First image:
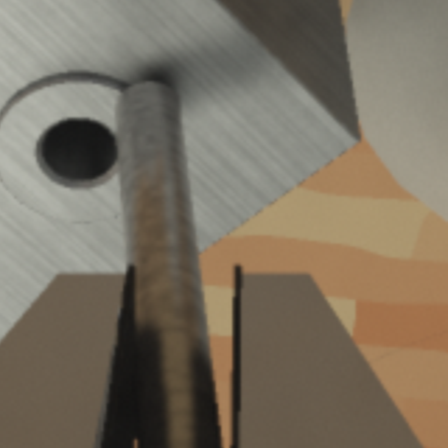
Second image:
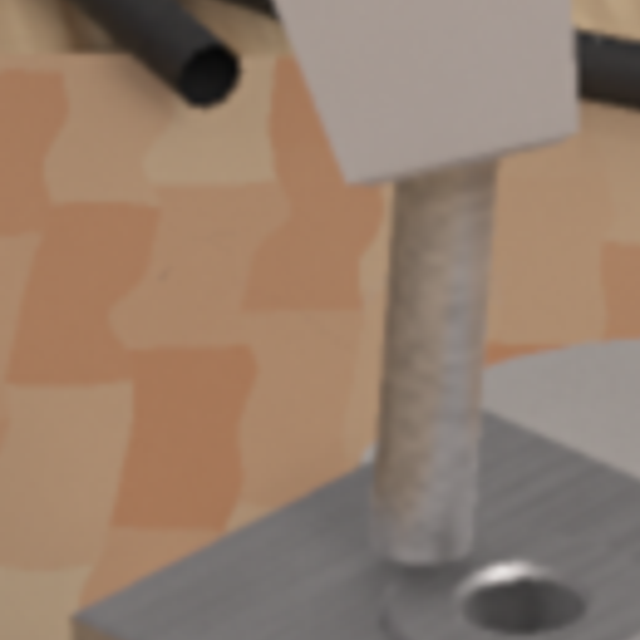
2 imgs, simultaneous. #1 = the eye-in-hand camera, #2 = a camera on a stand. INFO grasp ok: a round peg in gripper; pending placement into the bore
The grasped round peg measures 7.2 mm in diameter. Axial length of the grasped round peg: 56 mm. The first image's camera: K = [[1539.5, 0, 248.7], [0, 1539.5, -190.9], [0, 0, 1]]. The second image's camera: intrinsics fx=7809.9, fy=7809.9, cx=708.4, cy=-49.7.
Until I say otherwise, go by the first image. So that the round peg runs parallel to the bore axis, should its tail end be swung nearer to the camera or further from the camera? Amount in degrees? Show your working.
If it were straight, the round peg would be seen about 35° from end-on
It's seen about 40° from end-on
Its tail end leans 40 - 35 = 5° further from the camera, so its leading end points nearer to the camera
Answer: nearer, 5 deg
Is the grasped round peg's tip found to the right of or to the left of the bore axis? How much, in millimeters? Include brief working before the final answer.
Leading end at (147, 107), bore at (79, 153)
Gap along the axis ≈ 0.6 mm
Pushed straight in, it lands at (147, 104)
Its miss has a component of 63.6 px to the right
Scale that way ≈ 9.12 px/mm
Offset = 63.6 / 9.12 = 7.0 mm
Answer: right, 7.0 mm
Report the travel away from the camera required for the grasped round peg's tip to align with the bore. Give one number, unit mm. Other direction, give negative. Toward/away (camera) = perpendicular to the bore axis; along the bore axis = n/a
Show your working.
The first image: leading end at (147, 107), bore at (79, 153)
The second image: leading end at (419, 543), bore at (522, 599)
Let g be the gap along the axis, d the offset away from the first image's camera, and s the offset to the right in the first image
s ≈ 7.0 mm
In the first image it looks -5.5 mm out along the axis: 0.6 g + 0.8 d - 0.03 s = -5.5
In the second image it looks 4.0 mm out along the axis: 0.87 g + 0.5 s = 4.0
Solving: g = 0.6 mm, d = -7.0 mm
Answer: +7.0
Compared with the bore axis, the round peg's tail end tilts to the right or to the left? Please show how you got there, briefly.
Leading end at (147, 107)
30 mm back along its center line: (168, 320)
If it were straight, that would be at (137, 301)
The difference has a component of 33.1 px to the right
At about 10.94 px/mm, that's 33.1 / 10.94 = 3.0 mm
Its tail end leans asin(3.0 / 30) = 6° that way, so its leading end points to the left
Answer: right
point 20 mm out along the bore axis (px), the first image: (65, 278)
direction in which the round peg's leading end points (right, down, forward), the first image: [-0.12, -0.49, 0.87]
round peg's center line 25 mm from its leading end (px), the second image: (443, 213)
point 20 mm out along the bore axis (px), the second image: (521, 345)
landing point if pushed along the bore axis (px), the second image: (420, 550)
